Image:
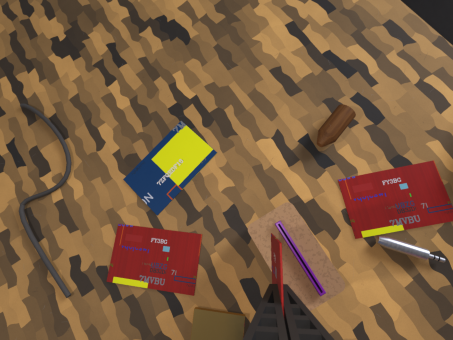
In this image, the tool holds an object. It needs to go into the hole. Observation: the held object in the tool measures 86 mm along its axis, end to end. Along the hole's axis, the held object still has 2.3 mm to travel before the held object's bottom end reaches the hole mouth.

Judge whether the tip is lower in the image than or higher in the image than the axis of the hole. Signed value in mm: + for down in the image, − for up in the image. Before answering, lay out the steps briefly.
Tip at (272, 271), hole at (299, 257)
Gap along the axis ≈ 2.3 mm
Pushed straight in, it lands at (272, 271)
Its miss has a component of 14.9 px down in the image
Scale that way ≈ 1.46 px/mm
Offset = 14.9 / 1.46 = 10.2 mm
So: 10.2
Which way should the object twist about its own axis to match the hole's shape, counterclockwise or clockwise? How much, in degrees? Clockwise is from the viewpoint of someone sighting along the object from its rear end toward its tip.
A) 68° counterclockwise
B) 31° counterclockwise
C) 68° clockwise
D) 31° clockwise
B
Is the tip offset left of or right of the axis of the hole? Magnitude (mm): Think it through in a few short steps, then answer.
Tip at (272, 271), hole at (299, 257)
Gap along the axis ≈ 2.3 mm
Pushed straight in, it lands at (272, 271)
Its miss has a component of 28.1 px left
Scale that way ≈ 1.41 px/mm
Offset = 28.1 / 1.41 = 19.9 mm
So: 19.9 mm left
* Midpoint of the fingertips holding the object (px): (278, 299)
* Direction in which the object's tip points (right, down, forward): [0.13, 0.19, 0.97]
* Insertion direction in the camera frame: [0.13, 0.23, 0.96]
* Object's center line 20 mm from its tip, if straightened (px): (273, 276)
